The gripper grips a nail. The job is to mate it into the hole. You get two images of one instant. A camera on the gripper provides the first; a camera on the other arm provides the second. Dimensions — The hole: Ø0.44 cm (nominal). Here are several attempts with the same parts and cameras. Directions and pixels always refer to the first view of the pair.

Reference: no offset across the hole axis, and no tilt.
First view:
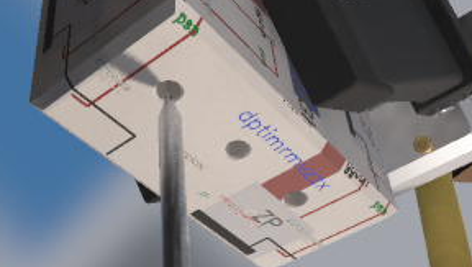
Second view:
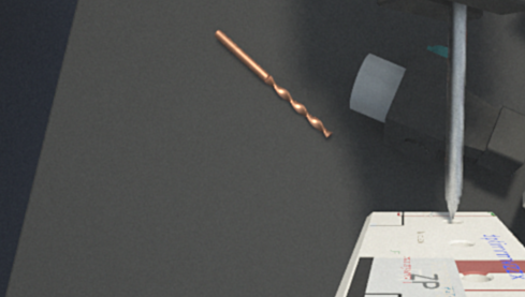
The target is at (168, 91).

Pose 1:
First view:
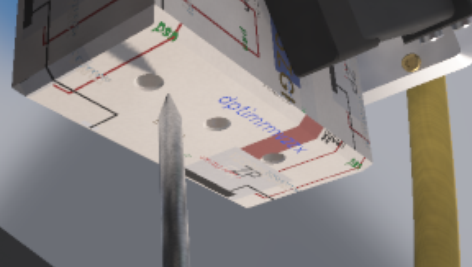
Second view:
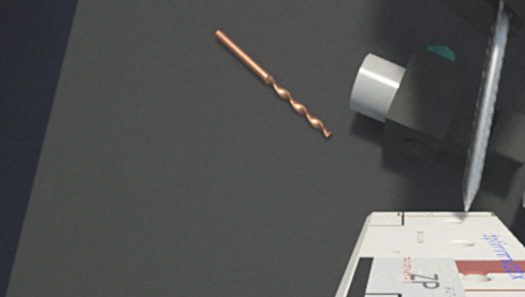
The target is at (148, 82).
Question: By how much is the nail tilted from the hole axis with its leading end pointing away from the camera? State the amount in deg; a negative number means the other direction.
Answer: 15

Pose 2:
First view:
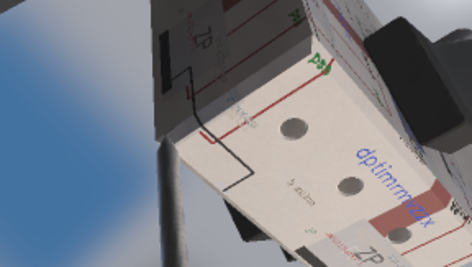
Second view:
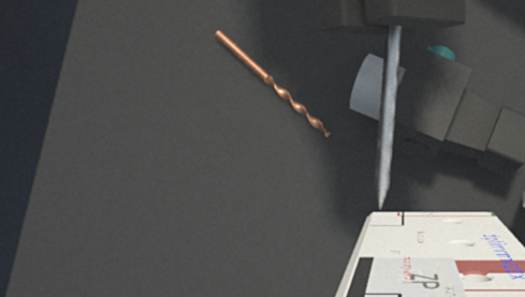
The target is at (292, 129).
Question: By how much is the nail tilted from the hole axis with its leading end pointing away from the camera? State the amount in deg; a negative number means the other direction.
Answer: 7
